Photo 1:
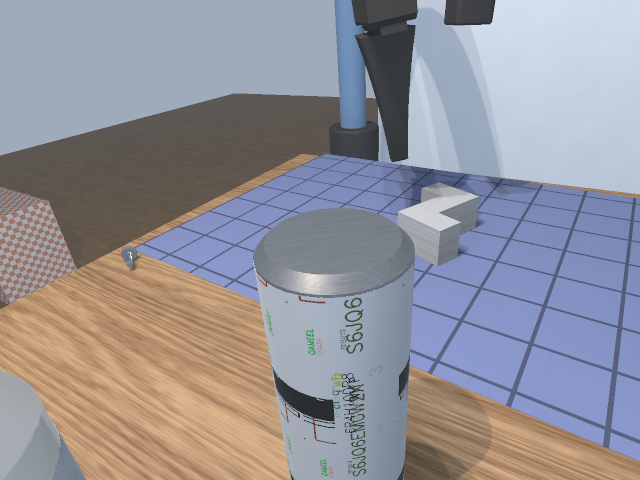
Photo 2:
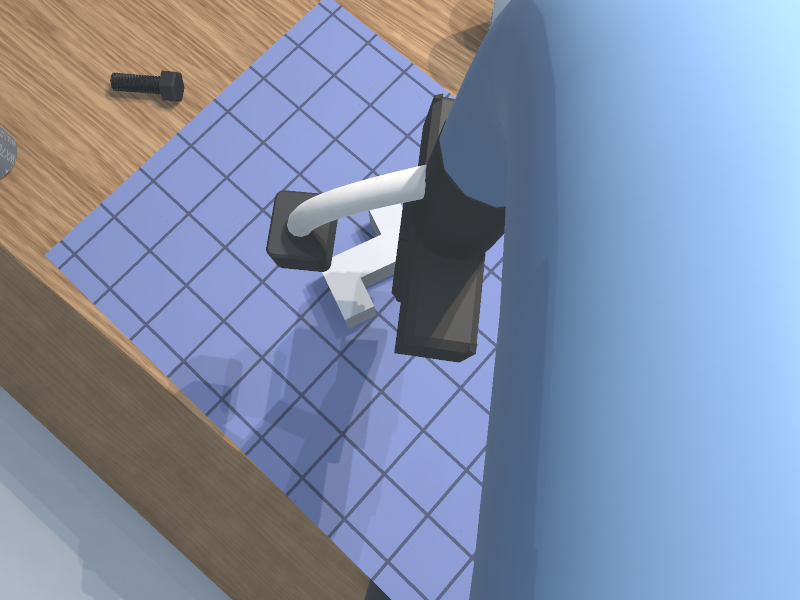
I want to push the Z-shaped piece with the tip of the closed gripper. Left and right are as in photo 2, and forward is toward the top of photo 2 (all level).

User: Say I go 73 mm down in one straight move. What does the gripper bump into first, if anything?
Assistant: The table
